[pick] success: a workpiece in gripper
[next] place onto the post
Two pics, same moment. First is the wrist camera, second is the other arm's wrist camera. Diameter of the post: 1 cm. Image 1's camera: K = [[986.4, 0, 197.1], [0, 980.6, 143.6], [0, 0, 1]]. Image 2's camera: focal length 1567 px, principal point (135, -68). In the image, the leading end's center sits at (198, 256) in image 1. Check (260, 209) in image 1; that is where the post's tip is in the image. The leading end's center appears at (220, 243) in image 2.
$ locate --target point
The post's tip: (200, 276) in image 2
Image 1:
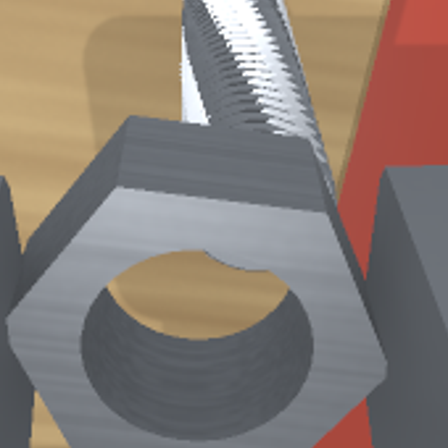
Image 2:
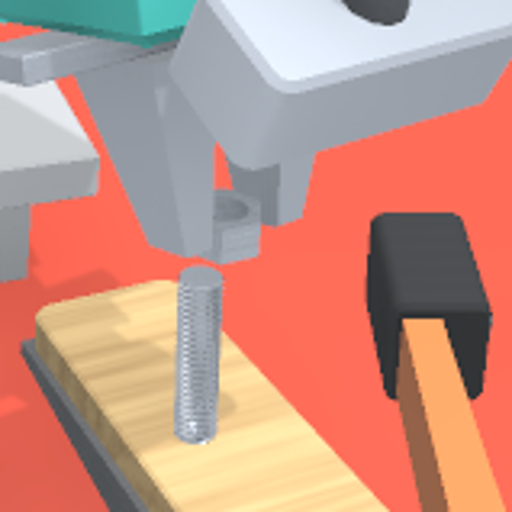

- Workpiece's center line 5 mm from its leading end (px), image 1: (197, 308)
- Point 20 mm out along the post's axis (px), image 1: (291, 436)
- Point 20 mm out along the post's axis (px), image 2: (204, 193)
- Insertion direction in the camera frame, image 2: [-0.02, 0.95, 0.31]
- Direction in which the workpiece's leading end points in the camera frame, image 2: [-0.06, 0.94, 0.33]
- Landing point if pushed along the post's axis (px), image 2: (219, 274)
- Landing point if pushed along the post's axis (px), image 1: (196, 190)
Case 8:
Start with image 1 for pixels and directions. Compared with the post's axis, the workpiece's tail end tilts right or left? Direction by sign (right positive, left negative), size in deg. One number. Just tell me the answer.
-1
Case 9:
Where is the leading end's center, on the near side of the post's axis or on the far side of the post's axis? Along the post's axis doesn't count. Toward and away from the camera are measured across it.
Near side
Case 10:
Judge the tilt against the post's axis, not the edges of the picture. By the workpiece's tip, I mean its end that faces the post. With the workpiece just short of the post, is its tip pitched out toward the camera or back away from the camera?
Back away from the camera
